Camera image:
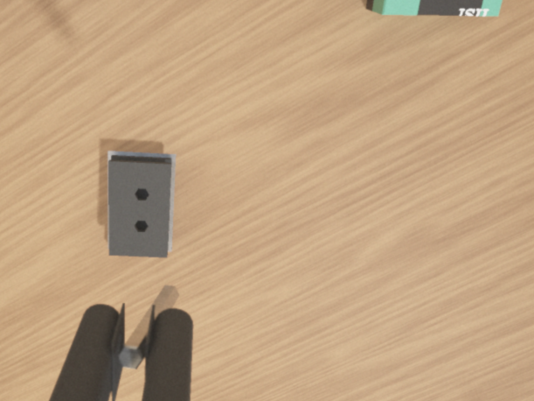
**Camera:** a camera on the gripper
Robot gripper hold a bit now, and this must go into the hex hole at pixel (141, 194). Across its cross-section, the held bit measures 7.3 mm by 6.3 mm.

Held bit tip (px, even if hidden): (169, 293)
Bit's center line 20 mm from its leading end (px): (156, 314)
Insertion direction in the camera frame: [-0.01, -0.34, 0.94]
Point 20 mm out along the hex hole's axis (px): (138, 209)
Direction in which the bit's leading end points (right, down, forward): [0.16, -0.14, 0.98]
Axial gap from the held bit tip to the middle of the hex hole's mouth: 89 mm
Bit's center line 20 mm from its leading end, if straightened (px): (167, 326)
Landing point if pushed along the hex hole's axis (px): (175, 203)
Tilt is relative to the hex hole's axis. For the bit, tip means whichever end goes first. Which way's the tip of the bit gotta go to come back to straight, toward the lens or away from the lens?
Toward
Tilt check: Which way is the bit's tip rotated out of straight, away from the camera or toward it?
The tip is rotated 10.0° away from the camera.
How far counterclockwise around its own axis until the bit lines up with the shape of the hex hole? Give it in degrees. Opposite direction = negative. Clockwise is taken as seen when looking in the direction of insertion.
0.0
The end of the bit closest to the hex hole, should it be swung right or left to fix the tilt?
It should be swung left.
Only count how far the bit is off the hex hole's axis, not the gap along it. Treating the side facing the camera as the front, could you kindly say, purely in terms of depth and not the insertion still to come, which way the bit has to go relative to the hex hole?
Toward the front
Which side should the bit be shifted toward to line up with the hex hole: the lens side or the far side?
the lens side
